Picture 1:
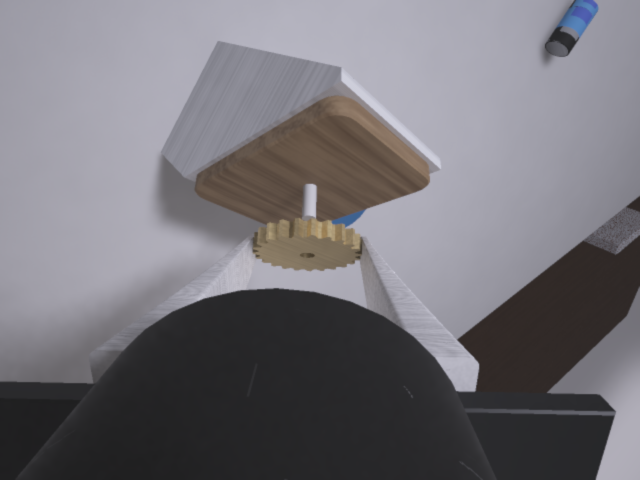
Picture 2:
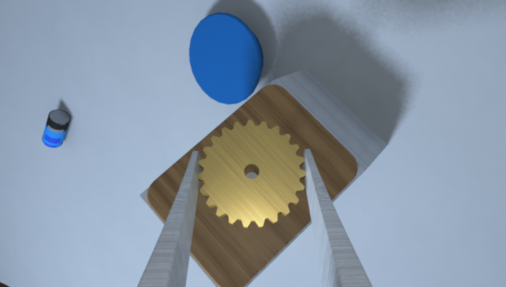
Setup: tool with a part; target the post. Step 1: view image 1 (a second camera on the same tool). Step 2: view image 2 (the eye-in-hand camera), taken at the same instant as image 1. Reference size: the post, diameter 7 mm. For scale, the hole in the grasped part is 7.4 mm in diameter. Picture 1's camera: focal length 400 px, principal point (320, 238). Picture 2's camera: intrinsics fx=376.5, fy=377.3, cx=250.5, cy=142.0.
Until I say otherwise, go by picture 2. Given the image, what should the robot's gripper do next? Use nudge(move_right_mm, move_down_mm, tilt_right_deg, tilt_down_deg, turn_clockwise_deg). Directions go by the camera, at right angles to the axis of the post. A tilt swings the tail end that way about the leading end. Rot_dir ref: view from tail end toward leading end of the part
nudge(0.0, -0.1, 0, 0, 0)
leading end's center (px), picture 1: (307, 240)
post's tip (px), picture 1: (308, 218)
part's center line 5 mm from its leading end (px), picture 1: (307, 249)
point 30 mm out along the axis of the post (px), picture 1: (306, 276)
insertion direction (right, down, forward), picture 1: [0.02, -0.93, 0.37]
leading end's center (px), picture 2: (251, 174)
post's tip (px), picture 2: (251, 178)
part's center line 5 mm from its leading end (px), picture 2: (251, 172)
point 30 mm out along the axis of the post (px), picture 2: (251, 166)
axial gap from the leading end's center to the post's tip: 11.7 mm
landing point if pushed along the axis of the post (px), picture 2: (251, 178)
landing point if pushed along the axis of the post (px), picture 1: (308, 218)

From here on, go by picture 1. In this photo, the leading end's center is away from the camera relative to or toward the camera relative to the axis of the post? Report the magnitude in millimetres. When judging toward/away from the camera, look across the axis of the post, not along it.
toward, 0.1 mm
